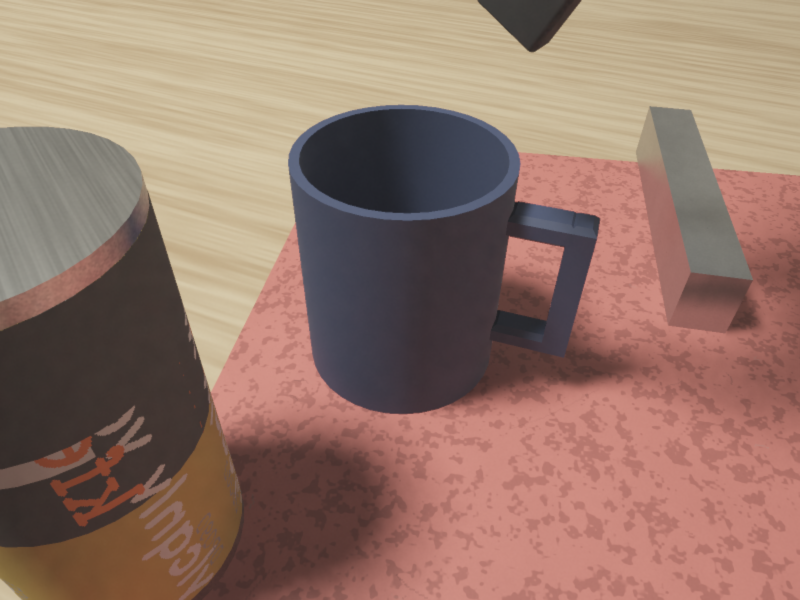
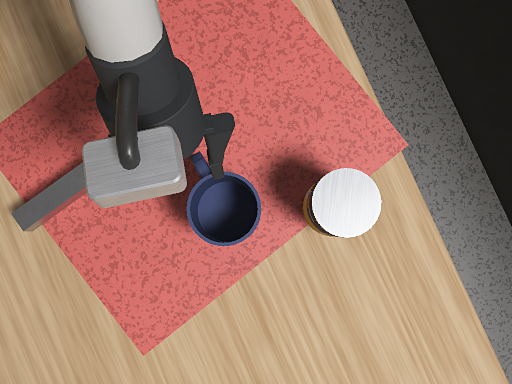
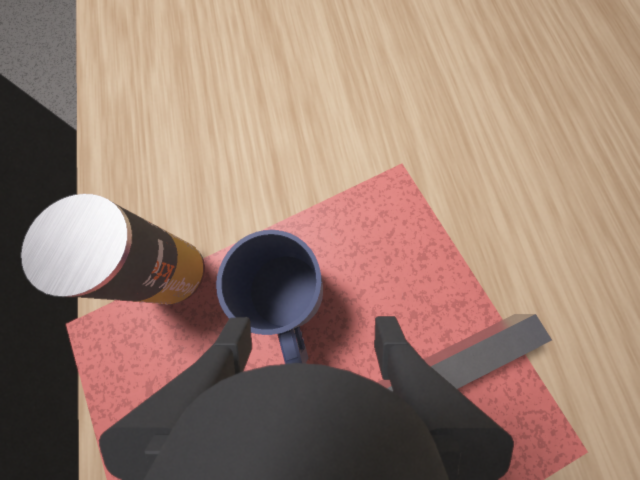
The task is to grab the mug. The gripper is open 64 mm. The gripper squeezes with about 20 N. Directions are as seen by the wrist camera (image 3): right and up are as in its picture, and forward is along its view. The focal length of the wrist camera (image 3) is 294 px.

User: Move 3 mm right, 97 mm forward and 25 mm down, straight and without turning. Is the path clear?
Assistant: No.

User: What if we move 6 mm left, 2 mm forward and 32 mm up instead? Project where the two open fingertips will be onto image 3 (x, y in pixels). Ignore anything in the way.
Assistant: [241, 271] and [362, 270]

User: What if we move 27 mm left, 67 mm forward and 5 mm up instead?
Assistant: [235, 298] and [321, 297]
